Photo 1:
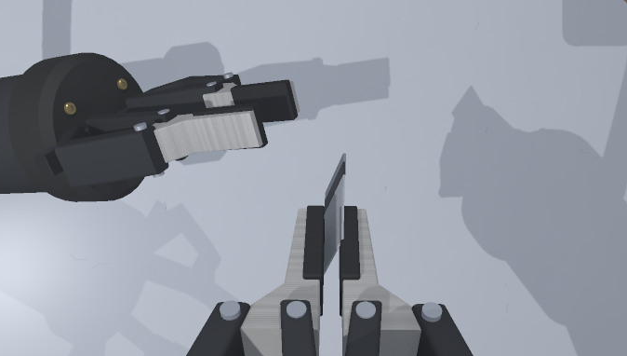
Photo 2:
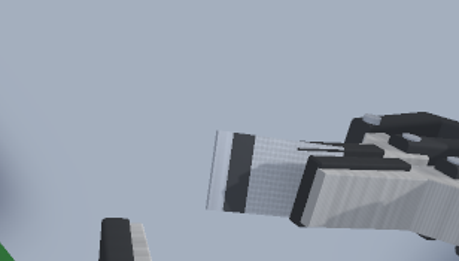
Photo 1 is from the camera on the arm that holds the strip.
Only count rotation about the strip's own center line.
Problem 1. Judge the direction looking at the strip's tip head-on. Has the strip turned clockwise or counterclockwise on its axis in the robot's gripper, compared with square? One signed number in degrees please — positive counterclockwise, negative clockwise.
+19
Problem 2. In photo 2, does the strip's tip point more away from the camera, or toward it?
Toward
